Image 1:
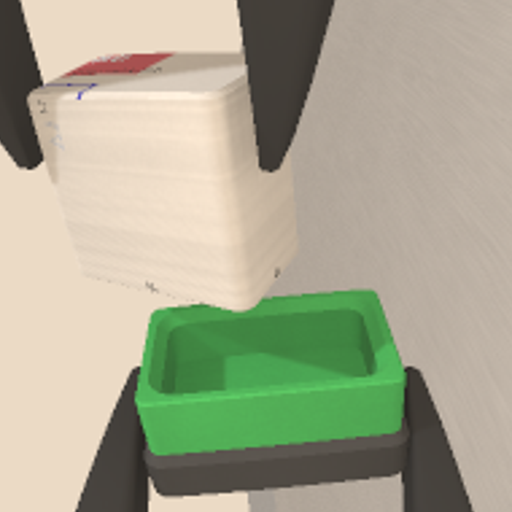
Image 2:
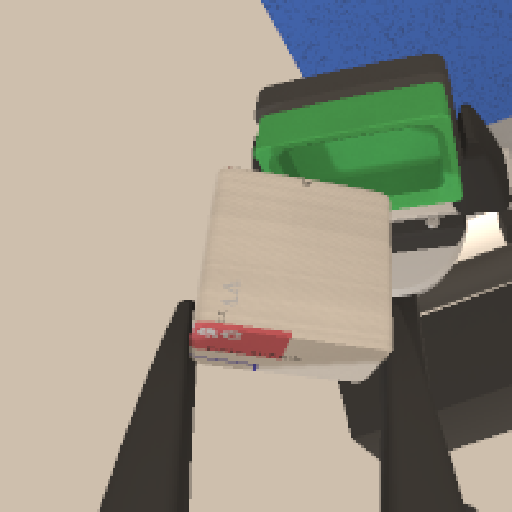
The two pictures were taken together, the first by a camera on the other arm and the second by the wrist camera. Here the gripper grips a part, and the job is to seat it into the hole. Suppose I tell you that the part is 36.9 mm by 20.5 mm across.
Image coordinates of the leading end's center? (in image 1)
(186, 262)
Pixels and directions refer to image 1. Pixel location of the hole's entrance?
(266, 339)
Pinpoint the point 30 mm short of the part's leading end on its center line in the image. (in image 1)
(154, 104)
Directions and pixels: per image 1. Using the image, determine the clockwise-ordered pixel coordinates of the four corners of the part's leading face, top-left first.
(81, 276), (140, 223), (298, 250), (247, 314)
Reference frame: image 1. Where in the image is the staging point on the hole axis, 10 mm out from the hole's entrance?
(261, 292)
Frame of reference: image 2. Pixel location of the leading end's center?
(297, 205)
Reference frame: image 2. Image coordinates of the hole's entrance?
(363, 175)
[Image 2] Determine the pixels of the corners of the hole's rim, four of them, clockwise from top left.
(272, 159), (434, 129), (447, 193), (301, 216)
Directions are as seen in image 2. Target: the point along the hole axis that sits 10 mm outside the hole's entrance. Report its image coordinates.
(363, 206)
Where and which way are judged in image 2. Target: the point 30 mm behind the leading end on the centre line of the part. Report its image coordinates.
(288, 330)
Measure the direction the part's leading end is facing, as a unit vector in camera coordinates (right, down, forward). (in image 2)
[0.05, -0.91, 0.41]
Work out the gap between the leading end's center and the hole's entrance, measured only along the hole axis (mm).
13.3 mm
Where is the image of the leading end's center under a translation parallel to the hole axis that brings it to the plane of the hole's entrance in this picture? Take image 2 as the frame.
(301, 163)
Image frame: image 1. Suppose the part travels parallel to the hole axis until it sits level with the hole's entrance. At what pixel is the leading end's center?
(197, 322)
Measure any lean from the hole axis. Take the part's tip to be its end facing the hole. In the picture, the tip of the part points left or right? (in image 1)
right
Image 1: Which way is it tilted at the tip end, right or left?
right
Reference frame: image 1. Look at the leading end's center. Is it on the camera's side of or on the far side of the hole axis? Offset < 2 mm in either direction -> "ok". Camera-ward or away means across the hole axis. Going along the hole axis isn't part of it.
far side
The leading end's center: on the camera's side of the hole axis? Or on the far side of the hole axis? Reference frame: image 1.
far side
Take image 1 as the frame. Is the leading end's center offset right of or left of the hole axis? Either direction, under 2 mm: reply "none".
left
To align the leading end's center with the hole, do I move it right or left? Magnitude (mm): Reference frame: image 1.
right, 12.2 mm
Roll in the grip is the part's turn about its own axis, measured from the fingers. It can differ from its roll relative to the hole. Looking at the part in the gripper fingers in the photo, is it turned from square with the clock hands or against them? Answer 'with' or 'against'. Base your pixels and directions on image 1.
with
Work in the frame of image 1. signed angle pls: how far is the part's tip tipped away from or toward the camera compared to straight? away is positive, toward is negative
+4°
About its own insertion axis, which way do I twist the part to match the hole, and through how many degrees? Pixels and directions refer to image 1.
Counterclockwise, through 30 degrees.
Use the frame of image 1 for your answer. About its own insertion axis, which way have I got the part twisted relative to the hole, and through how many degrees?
Clockwise, through 30 degrees.
